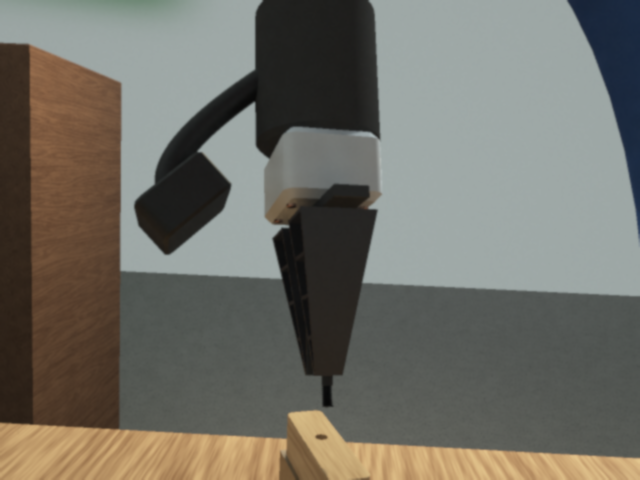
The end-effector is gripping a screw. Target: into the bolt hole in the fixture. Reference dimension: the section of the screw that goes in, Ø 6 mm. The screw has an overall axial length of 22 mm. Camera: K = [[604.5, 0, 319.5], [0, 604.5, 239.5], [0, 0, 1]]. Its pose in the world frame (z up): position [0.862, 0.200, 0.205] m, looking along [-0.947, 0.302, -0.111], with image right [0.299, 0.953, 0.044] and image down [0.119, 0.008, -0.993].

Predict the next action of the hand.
Swing the screw's tail end 4° right and 17° toward the camera, pivoting on its tip. Shift the screw 2.5 mm left and 4.3 mm away from the camera. Then guide it straight in.

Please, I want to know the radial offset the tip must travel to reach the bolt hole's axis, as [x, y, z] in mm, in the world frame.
[-4.9, -1.0, 0.0]

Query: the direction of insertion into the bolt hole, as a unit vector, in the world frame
[0.00, 0.00, -1.00]

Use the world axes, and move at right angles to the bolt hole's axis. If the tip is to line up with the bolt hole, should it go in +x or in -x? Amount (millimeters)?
-x, 4.9 mm

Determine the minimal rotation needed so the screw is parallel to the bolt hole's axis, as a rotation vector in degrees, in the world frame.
[2, 18, 0]

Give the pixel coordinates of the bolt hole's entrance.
(321, 437)

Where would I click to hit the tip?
(327, 406)

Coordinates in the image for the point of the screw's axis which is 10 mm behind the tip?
(327, 385)

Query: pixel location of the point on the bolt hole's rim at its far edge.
(321, 434)

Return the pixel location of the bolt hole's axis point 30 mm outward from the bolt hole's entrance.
(324, 379)

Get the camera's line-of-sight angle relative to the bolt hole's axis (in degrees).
66°

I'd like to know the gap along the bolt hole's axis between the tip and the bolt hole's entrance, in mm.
17.6 mm

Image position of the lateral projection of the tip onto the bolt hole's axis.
(322, 403)

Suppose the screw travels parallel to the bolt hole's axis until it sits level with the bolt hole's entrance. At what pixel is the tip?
(326, 441)
